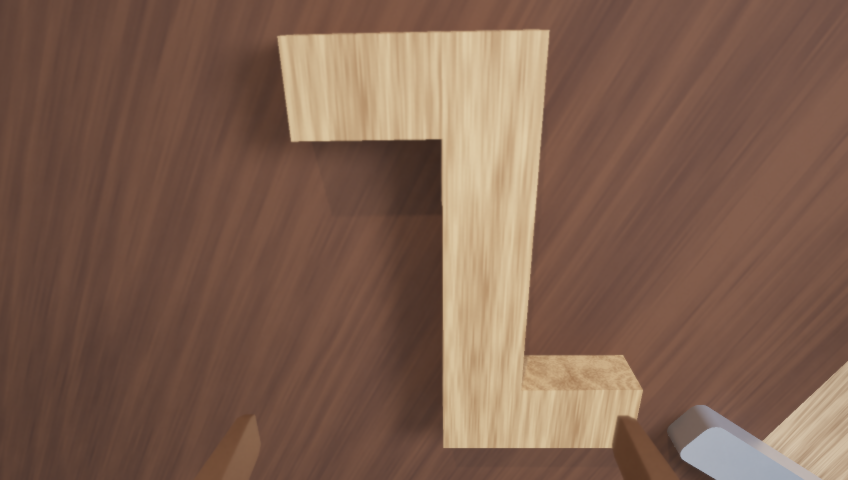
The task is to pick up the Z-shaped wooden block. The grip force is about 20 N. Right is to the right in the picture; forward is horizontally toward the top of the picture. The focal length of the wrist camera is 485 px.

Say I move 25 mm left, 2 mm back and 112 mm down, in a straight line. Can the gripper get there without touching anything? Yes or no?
No
